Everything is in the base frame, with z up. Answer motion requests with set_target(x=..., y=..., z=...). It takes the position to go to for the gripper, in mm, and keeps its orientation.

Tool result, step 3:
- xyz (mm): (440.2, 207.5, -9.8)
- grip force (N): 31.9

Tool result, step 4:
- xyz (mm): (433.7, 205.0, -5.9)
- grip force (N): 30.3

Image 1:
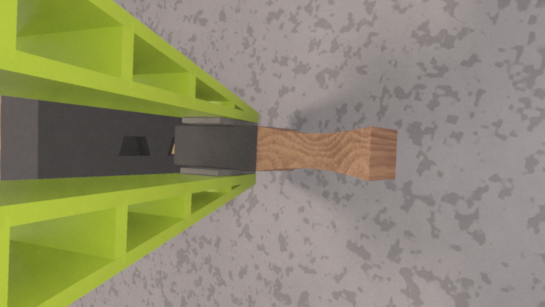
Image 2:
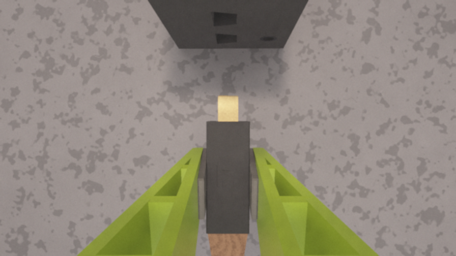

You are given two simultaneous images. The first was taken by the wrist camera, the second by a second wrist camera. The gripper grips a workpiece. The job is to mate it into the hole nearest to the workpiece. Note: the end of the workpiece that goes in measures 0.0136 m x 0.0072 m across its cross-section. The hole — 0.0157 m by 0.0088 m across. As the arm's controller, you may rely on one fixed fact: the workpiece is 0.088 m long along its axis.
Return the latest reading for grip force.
30.3 N

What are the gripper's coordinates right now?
(433.7, 205.0, -5.9)

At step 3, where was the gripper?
(440.2, 207.5, -9.8)
